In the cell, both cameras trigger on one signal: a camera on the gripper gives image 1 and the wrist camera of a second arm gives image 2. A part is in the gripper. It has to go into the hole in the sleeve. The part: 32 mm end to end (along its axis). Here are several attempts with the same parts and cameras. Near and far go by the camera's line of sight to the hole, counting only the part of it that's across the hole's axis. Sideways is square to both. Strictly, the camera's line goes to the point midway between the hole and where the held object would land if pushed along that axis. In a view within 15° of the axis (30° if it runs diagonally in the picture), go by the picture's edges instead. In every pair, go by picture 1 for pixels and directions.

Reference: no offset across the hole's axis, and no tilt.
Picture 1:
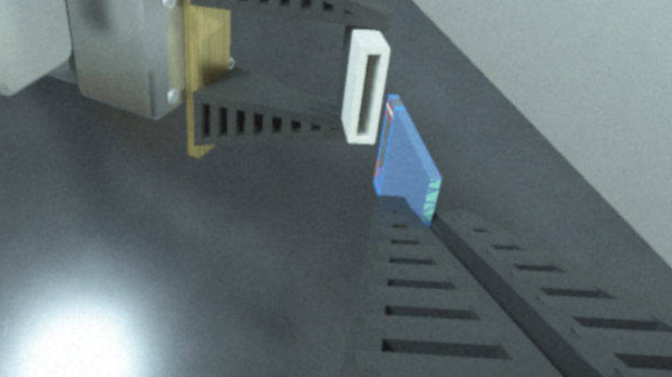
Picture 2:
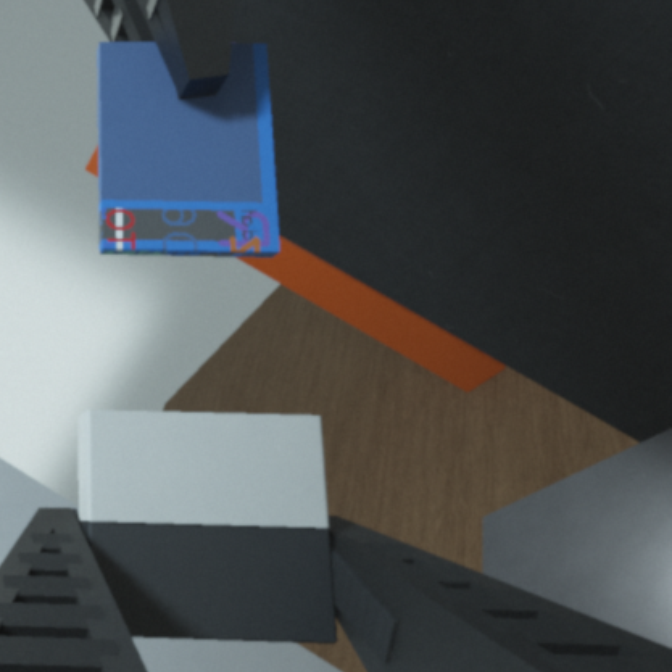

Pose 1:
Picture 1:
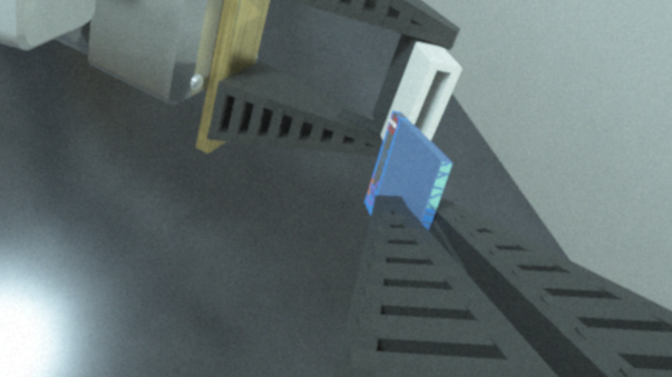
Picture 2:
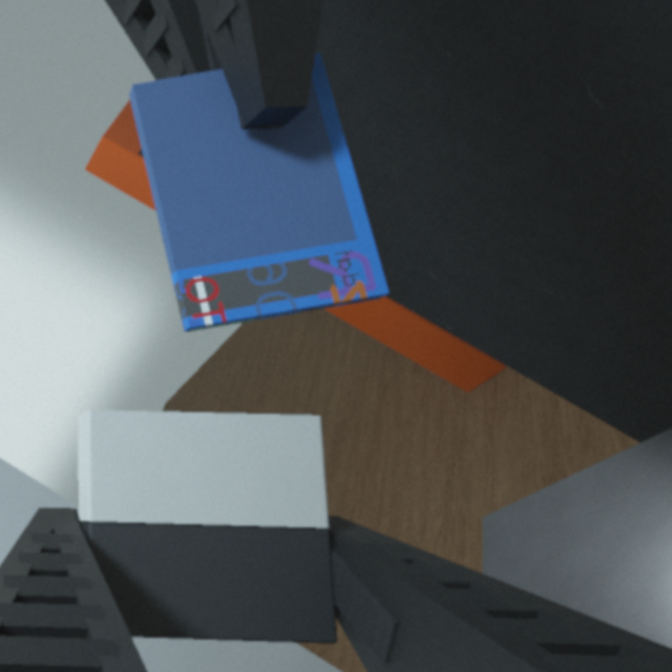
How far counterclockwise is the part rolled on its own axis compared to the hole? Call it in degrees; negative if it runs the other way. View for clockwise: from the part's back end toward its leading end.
0
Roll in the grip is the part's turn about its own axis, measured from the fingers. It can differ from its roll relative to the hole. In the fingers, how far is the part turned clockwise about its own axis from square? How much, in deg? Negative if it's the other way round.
10
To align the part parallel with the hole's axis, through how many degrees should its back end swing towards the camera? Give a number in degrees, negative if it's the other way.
-9
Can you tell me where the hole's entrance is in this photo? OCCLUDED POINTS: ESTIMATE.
[425, 117]

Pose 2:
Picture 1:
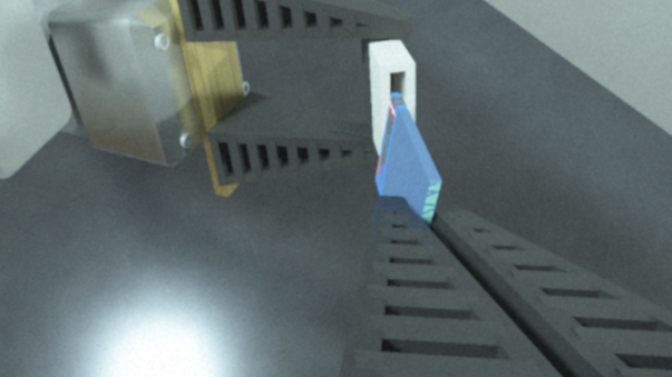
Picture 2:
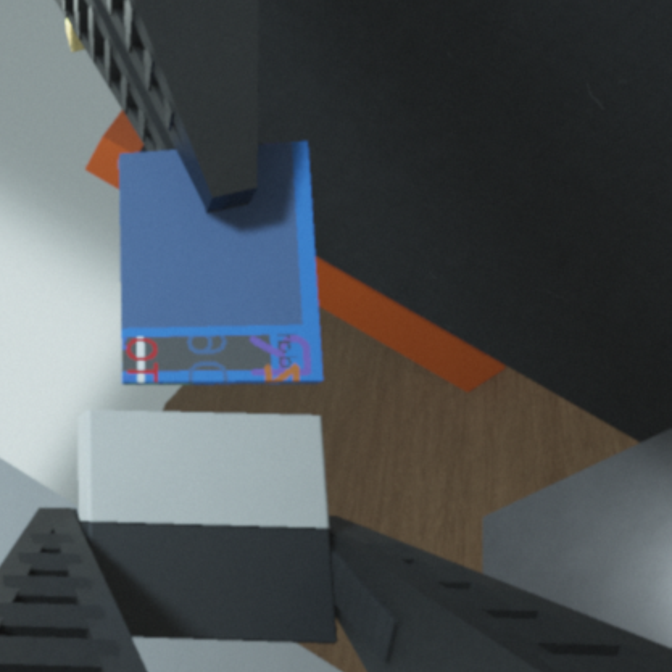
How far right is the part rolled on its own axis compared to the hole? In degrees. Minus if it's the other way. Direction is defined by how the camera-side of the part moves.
10
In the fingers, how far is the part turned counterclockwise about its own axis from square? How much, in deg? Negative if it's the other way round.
0
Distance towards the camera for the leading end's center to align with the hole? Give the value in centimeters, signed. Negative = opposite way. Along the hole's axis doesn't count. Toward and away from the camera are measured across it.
0.09
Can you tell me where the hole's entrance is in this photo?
[398, 120]

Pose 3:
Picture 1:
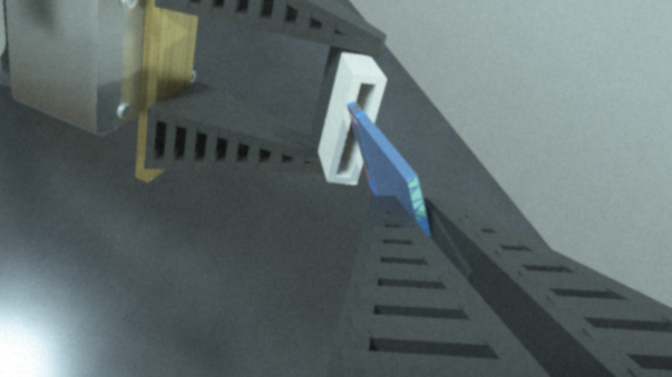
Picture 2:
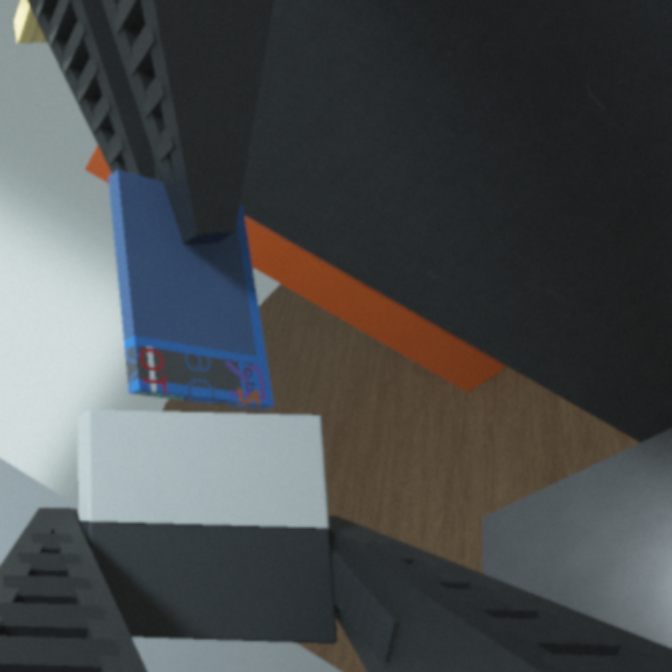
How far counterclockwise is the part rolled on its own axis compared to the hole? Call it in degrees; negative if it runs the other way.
27
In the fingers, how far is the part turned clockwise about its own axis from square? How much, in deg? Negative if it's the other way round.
-21
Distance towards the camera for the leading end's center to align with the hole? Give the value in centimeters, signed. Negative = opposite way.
0.25
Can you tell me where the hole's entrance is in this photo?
[355, 132]
